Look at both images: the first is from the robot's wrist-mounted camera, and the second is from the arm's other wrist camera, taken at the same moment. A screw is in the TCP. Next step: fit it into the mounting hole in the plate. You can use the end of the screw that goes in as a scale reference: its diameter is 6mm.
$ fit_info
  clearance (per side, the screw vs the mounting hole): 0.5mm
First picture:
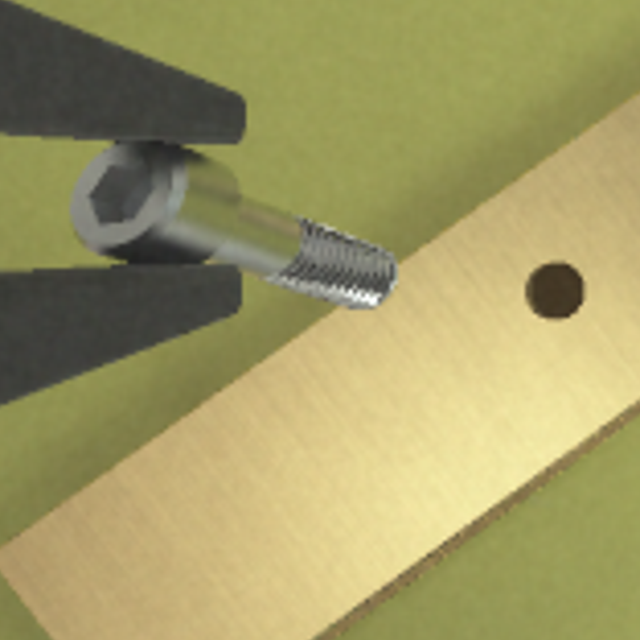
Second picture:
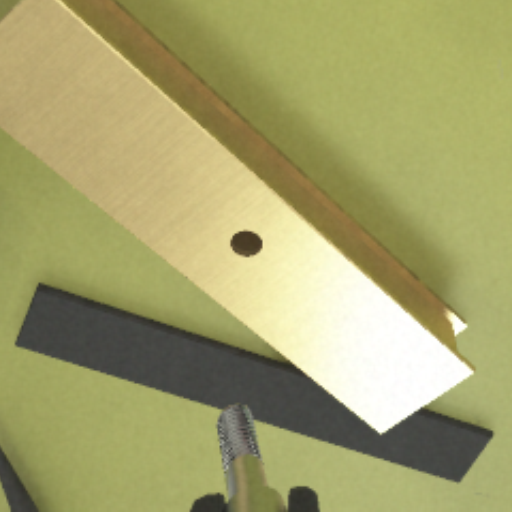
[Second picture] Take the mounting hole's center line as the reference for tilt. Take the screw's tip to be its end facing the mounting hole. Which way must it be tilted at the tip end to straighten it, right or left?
right
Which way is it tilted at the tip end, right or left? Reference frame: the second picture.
left
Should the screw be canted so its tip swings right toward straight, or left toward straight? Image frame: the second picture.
Right
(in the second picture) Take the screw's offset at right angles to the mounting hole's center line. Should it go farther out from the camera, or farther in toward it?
Farther out from the camera, 0.9 mm.
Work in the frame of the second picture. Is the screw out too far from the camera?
No
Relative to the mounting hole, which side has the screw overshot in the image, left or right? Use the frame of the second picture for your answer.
Right
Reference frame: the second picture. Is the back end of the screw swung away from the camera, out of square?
No
